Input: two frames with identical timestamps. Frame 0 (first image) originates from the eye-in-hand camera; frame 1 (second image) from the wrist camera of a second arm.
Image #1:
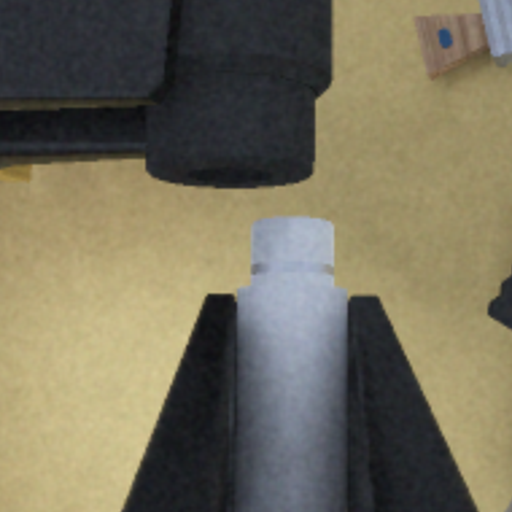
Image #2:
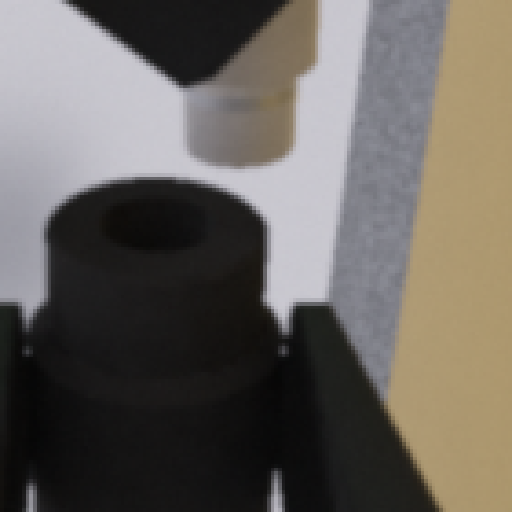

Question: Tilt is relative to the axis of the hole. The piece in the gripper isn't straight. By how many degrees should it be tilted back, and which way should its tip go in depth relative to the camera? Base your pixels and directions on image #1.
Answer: 2°, tip toward the camera
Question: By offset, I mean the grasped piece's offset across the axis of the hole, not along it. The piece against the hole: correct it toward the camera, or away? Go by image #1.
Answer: toward the camera
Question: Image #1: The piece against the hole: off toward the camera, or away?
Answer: away
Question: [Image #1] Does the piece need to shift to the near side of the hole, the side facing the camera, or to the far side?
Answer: near
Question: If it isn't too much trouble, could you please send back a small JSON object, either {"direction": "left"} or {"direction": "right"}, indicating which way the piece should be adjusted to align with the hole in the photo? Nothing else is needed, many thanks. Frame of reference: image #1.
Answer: {"direction": "left"}
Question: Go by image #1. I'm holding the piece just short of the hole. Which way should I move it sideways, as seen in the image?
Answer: Left.
